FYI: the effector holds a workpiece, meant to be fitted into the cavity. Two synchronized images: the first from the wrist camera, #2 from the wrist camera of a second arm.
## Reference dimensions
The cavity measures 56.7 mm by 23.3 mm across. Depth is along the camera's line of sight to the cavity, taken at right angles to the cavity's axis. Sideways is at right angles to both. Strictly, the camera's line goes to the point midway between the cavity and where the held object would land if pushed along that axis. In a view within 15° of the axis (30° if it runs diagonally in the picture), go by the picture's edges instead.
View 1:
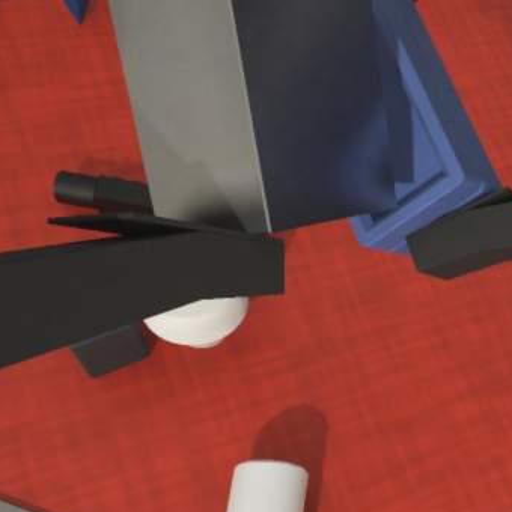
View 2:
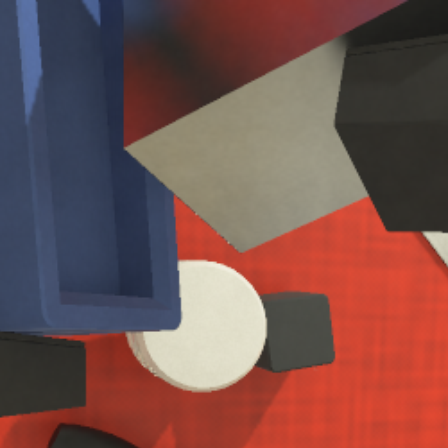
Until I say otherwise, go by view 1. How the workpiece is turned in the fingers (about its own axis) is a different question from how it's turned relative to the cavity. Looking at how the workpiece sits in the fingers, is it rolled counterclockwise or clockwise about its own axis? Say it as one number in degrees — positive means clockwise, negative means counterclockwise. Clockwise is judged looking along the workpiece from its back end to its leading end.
-1
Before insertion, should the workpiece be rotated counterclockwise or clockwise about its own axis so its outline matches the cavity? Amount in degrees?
counterclockwise, 28°
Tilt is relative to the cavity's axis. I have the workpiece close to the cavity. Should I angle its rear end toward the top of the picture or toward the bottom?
Top
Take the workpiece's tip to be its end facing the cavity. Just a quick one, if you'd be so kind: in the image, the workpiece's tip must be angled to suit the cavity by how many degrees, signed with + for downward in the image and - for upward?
+9°
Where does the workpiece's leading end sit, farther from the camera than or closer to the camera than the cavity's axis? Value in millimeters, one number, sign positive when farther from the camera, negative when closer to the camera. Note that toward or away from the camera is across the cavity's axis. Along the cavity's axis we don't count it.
-5.1
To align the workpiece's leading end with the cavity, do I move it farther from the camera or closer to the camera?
farther
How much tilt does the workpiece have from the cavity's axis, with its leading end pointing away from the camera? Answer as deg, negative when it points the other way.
15
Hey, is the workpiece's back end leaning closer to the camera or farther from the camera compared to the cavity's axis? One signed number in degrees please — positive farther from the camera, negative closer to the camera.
-15
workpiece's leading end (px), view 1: [337, 86]
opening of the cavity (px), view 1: [359, 100]
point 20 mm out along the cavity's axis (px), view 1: [303, 72]
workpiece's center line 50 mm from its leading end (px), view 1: [186, 64]
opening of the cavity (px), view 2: [106, 98]
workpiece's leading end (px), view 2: [178, 50]
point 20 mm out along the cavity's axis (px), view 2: [229, 81]
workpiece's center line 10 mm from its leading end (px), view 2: [239, 17]
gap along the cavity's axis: 14.3 mm
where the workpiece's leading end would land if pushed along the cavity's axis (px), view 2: [89, 64]
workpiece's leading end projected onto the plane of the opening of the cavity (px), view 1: [375, 105]
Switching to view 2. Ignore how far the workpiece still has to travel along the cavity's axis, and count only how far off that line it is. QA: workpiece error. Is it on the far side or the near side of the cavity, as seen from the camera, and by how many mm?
Near side, 1.9 mm
